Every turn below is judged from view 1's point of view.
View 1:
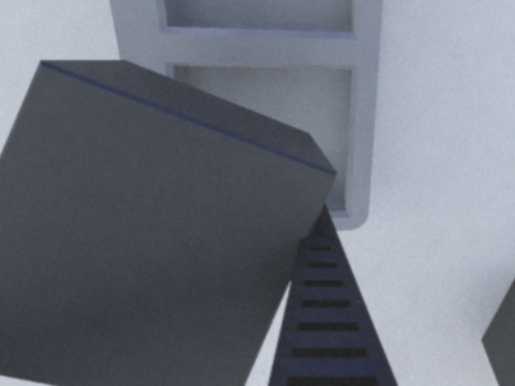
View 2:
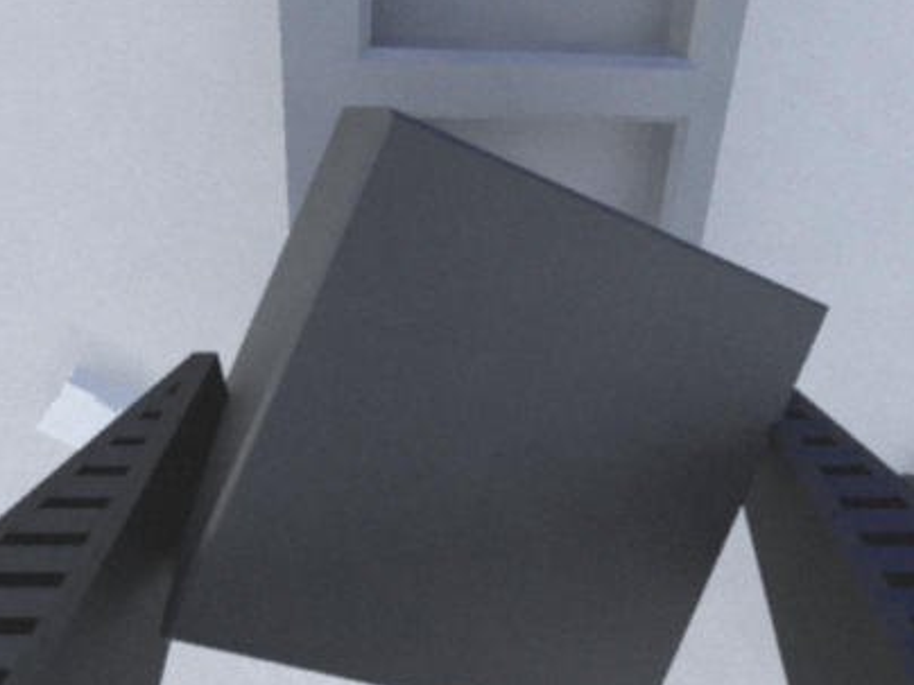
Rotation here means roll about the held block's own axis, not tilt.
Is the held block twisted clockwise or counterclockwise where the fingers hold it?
Clockwise

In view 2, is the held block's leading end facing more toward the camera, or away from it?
Away

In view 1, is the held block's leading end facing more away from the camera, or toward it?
Away
